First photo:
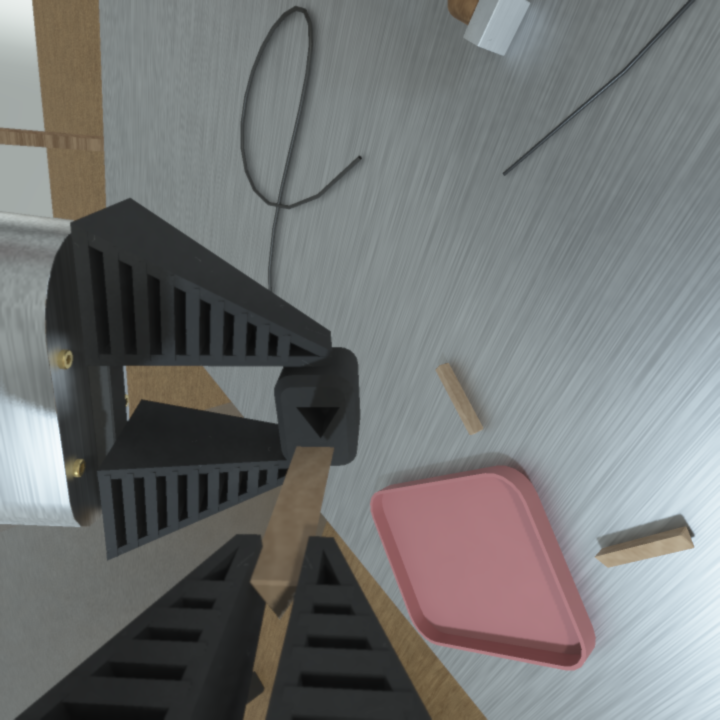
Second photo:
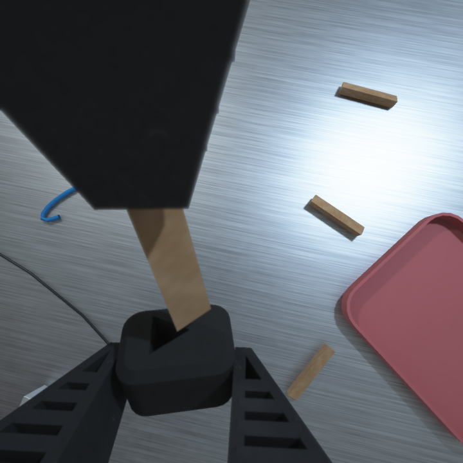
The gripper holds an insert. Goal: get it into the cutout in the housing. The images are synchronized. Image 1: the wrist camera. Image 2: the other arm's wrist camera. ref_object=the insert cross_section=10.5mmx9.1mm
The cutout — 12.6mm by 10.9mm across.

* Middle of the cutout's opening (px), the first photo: (318, 417)
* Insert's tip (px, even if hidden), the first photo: (316, 455)
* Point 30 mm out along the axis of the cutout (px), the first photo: (301, 490)
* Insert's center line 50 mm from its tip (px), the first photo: (277, 594)
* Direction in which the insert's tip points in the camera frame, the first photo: [0.05, -0.31, 0.95]
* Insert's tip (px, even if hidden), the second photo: (189, 314)
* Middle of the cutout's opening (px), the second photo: (164, 332)
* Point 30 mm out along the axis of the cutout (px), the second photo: (147, 252)
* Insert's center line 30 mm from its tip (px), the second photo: (158, 226)
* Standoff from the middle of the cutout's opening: 7.5 mm
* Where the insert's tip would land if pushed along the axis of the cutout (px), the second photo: (191, 330)
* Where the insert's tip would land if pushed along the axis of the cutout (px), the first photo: (319, 439)
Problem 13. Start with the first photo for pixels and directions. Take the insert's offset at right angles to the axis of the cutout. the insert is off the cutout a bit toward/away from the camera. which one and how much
away, 7.5 mm
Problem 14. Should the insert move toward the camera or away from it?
toward
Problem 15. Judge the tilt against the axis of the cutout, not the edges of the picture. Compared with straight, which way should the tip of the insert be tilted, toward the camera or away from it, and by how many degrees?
Toward the camera, 8°
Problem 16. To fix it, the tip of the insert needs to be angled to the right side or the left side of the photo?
It needs to be angled to the left side.
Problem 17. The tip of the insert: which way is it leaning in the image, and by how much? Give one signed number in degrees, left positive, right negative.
-2°
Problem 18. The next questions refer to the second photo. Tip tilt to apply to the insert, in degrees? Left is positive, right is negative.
+8°
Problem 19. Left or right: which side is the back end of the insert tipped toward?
Left
